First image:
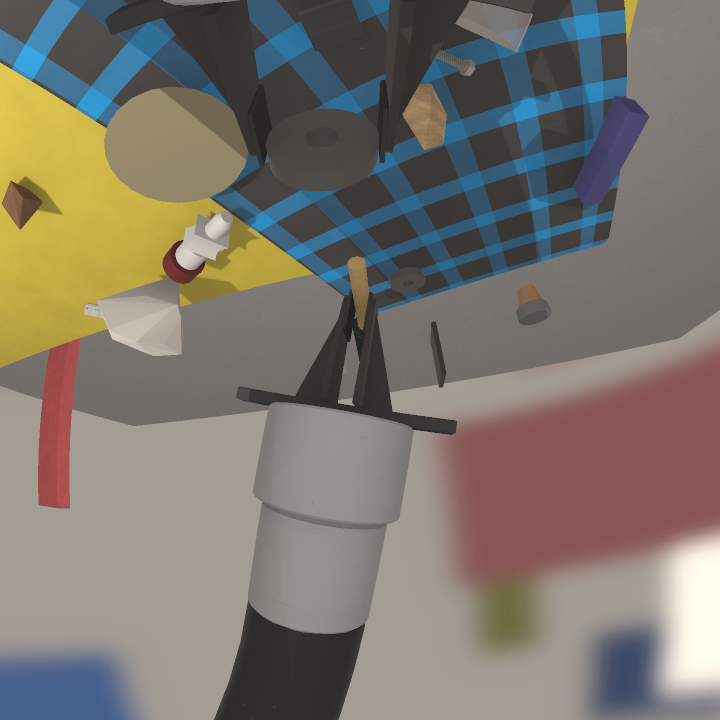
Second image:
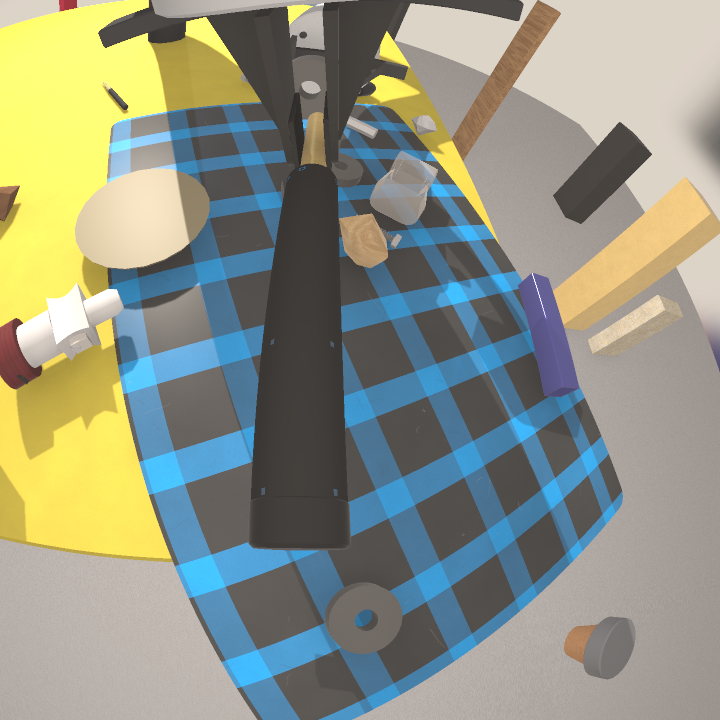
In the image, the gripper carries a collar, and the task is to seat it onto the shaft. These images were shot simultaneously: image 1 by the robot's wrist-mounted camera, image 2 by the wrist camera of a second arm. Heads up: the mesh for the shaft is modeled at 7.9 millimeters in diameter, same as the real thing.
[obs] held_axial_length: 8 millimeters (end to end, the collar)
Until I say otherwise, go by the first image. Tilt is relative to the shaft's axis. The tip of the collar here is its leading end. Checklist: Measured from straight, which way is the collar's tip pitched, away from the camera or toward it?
The tip is pitched 8° away from the camera.
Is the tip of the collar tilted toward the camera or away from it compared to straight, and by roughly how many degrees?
Away from the camera, 8°
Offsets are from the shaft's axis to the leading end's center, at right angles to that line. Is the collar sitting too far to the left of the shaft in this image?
Yes
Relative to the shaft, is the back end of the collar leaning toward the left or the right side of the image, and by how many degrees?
Toward the right side, 5 degrees
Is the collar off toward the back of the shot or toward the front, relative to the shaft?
Toward the back
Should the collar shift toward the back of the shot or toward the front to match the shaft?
Toward the front
